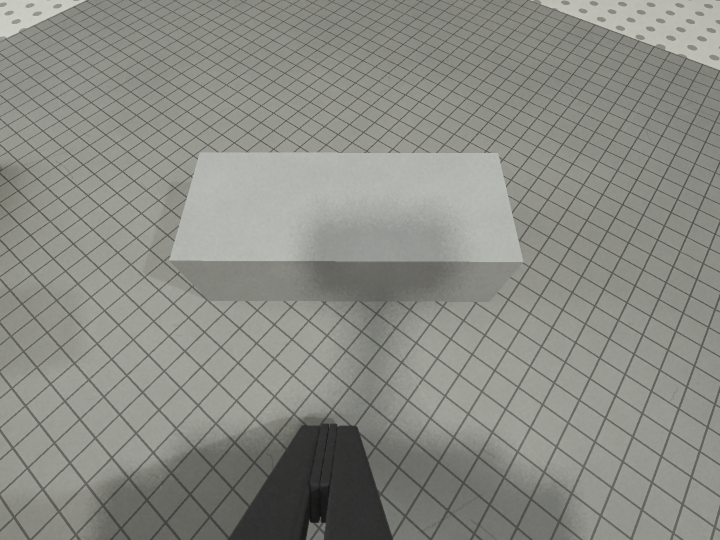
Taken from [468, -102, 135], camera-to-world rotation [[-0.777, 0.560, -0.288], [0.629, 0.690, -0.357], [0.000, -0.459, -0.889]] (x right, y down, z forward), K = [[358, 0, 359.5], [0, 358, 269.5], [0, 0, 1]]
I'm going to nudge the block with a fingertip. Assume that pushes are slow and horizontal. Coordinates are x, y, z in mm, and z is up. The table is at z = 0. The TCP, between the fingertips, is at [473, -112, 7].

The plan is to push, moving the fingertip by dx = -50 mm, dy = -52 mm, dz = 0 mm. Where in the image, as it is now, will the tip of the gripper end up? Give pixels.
[349, 248]

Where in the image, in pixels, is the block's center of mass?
[348, 229]

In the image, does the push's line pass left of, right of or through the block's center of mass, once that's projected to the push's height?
Through it

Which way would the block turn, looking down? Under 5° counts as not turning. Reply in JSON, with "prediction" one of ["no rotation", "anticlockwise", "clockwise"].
{"prediction": "no rotation"}
